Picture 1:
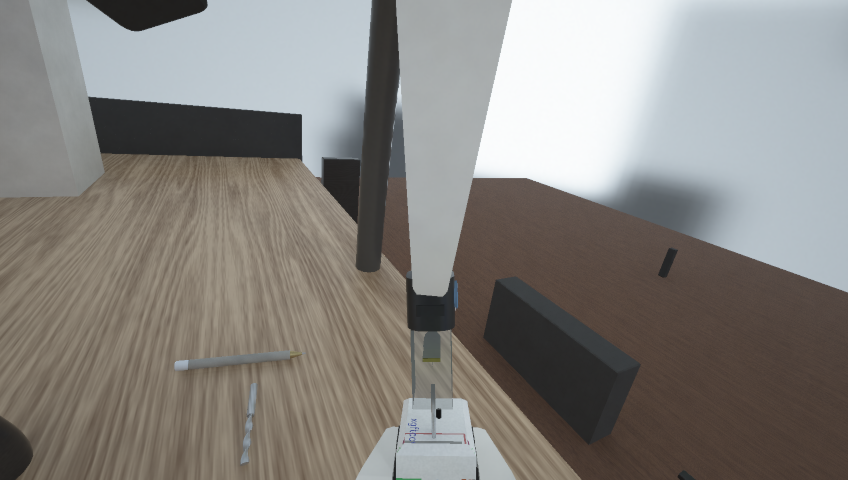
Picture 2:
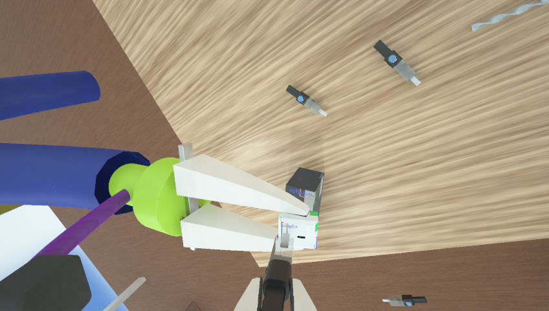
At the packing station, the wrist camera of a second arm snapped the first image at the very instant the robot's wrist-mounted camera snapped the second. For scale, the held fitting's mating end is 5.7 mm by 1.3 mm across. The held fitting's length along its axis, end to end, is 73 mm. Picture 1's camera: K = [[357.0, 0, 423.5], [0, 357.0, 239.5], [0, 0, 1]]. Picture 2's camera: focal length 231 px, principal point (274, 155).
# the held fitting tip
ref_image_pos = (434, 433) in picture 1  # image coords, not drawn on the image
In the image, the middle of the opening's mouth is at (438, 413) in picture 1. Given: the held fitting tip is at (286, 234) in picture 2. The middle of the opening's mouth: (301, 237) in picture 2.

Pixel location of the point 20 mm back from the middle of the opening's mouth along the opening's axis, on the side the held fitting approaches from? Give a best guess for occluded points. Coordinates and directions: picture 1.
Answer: (438, 359)
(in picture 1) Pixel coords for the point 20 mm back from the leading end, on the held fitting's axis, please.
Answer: (432, 374)
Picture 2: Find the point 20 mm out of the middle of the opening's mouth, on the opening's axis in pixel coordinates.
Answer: (299, 255)
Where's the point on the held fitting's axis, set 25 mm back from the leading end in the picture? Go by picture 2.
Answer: (282, 256)
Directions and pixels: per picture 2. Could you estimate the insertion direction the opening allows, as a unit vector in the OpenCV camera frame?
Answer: [0.16, -0.28, 0.95]
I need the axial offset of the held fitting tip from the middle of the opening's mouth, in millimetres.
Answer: 0.4
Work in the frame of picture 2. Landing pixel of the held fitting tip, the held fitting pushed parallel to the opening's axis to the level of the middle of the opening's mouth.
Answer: (286, 233)
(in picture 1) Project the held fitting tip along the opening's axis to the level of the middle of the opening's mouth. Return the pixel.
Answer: (434, 434)
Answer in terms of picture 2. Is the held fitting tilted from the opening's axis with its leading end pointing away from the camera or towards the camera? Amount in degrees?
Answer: 1.2° away
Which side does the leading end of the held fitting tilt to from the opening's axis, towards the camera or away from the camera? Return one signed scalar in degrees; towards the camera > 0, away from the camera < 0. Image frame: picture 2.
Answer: -1.2
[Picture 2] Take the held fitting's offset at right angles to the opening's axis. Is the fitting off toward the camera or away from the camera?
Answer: toward the camera
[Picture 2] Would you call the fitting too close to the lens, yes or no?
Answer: Yes
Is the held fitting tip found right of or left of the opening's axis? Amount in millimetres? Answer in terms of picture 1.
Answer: 1.6 mm left
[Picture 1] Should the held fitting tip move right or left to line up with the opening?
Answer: right
